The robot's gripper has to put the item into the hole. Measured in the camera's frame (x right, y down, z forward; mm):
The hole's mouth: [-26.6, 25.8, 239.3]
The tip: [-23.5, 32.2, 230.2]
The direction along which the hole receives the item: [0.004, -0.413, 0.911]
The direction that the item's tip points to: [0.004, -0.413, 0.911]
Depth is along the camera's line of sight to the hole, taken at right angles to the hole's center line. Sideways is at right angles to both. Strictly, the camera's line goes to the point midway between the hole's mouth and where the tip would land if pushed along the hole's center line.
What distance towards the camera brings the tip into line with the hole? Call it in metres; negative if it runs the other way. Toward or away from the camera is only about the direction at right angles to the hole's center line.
0.0013

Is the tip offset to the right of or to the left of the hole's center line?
right

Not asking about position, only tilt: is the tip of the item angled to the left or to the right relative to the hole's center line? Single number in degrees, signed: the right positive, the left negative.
0
